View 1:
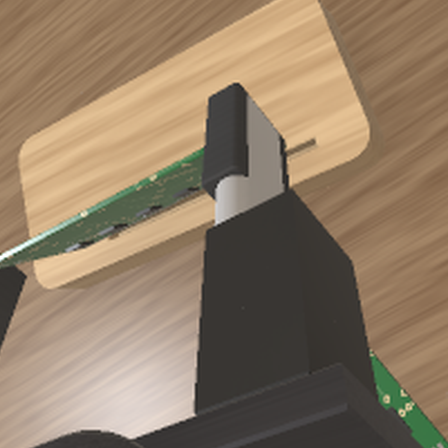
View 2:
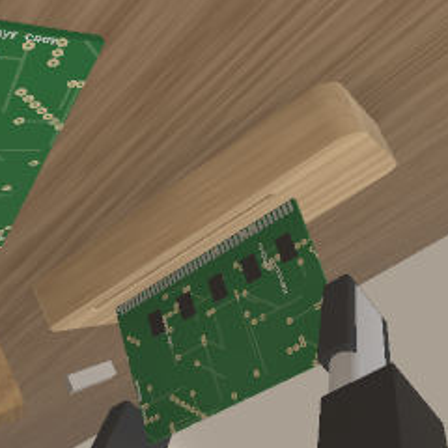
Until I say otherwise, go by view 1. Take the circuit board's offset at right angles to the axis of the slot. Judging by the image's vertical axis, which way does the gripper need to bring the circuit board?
Up
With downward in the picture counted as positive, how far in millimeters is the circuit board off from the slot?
+3.9 mm
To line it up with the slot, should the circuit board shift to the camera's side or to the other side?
the camera's side
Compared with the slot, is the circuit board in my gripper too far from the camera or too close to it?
It's too far from the camera.
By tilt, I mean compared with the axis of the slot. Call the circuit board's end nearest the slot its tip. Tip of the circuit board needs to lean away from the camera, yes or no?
No
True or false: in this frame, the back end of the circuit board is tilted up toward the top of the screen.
False
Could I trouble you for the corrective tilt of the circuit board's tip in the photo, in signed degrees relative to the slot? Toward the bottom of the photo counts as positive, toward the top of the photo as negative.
+9.3°
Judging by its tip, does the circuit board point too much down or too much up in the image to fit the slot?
up
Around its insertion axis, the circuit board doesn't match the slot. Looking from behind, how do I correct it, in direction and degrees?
Clockwise by 2.5°
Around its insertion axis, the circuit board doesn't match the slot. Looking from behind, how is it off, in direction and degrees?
Counter-clockwise by 2.5°
